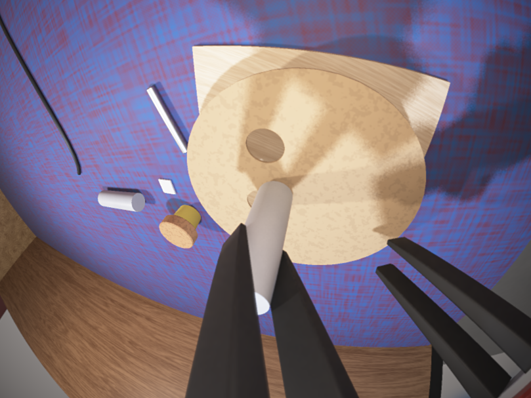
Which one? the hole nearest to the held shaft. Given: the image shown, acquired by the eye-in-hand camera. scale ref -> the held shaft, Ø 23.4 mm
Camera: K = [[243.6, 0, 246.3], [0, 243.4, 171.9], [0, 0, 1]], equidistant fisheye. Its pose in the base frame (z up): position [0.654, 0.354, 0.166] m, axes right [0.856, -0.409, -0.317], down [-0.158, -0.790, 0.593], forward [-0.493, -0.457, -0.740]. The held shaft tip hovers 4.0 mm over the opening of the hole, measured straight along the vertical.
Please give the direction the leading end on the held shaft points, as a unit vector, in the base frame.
[-0.11, -0.10, -0.99]

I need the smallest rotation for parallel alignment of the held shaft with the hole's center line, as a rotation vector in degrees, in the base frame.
[6, -6, 0]

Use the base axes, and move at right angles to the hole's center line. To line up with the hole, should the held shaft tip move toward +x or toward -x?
-x

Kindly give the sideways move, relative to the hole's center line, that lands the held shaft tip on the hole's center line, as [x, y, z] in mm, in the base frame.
[-13.4, -7.7, 0.0]

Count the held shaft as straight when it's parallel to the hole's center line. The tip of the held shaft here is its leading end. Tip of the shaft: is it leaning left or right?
Left.

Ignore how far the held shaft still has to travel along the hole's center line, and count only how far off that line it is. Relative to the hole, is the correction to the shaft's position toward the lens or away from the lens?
Away from the lens

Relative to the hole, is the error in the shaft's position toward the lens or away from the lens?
Toward the lens

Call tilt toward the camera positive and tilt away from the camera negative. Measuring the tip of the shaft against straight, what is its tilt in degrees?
-8°

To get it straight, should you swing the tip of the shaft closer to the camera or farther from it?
closer
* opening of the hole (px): (262, 202)
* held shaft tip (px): (275, 196)
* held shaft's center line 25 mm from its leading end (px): (267, 221)
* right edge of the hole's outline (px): (278, 208)
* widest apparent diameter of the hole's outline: 33 px
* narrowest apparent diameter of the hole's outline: 23 px
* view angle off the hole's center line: 47°
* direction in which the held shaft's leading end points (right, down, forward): [0.26, -0.49, 0.83]
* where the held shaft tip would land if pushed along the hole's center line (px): (276, 192)
